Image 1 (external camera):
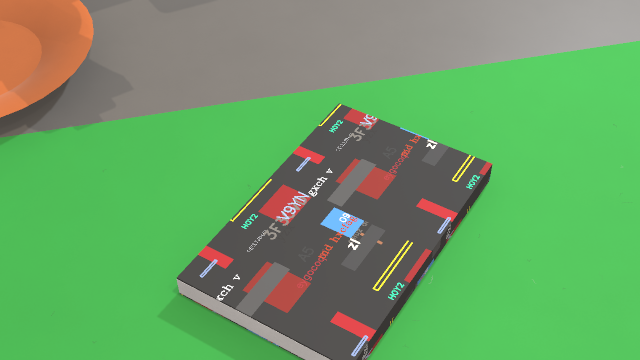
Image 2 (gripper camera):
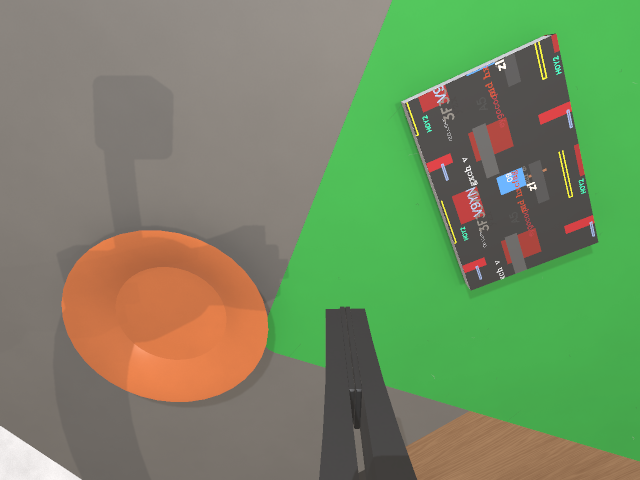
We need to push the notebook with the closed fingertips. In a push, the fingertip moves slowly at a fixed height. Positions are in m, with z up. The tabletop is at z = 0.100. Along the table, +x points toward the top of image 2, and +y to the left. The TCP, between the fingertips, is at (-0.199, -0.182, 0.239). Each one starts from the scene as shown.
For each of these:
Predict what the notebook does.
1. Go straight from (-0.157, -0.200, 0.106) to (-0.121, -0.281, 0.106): It slides, and turns clockwise by about 35° (seen from above).
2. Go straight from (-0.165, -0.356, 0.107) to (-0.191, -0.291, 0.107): It slides, and turns clockwise by about 20° (seen from above).
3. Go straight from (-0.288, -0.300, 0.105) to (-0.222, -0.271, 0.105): It slides, and turns clockwise by about 15° (seen from above).
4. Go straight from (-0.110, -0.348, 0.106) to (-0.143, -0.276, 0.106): It slides, and turns counterclockwise by about 25° (seen from above).
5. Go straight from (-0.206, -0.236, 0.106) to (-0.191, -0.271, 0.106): It slides along with almost no turn.
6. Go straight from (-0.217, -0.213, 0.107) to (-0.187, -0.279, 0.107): It slides along with almost no turn.
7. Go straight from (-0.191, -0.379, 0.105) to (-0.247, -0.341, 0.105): It slides, and turns clockwise by about 15° (seen from above).
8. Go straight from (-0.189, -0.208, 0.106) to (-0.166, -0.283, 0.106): It slides, and turns clockwise by about 25° (seen from above).
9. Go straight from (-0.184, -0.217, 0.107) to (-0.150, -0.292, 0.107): It slides, and turns clockwise by about 35° (seen from above).
